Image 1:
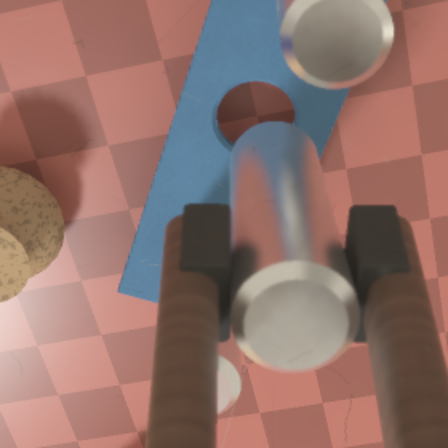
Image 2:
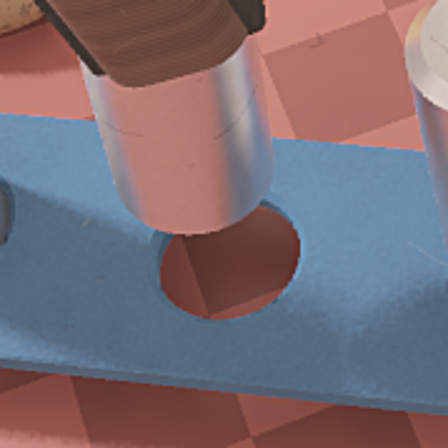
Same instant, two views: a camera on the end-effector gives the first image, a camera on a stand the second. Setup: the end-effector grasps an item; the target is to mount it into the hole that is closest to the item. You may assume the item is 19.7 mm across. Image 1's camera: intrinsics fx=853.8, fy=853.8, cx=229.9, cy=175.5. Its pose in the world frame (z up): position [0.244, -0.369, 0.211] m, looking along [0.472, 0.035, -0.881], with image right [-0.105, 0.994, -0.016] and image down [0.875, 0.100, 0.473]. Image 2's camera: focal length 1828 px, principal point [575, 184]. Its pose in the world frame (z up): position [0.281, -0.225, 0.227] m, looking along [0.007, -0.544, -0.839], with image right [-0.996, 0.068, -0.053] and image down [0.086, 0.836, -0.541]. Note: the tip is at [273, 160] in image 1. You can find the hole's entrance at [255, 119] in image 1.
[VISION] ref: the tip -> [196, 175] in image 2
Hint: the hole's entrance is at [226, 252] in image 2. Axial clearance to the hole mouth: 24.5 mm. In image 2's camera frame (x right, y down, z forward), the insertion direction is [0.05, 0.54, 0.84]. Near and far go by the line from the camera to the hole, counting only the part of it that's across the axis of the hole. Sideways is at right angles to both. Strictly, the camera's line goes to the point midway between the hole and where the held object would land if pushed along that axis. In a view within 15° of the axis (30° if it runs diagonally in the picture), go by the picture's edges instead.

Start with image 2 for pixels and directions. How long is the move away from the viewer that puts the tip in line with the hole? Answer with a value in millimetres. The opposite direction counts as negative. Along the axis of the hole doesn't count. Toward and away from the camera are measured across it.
4
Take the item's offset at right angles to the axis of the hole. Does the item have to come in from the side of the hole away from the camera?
No
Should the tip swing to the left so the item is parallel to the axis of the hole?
no
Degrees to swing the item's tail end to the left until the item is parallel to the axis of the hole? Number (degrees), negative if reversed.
6
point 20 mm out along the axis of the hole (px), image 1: [256, 155]
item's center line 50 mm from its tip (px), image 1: [287, 264]
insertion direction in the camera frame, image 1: [0.02, -0.47, 0.88]
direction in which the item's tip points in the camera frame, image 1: [0.00, -0.37, 0.93]
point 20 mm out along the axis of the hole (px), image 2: [193, 172]
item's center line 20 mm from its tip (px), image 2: [176, 81]
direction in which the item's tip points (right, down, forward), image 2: [-0.06, 0.54, 0.84]
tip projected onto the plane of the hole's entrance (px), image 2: [237, 273]
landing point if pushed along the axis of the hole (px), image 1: [270, 115]
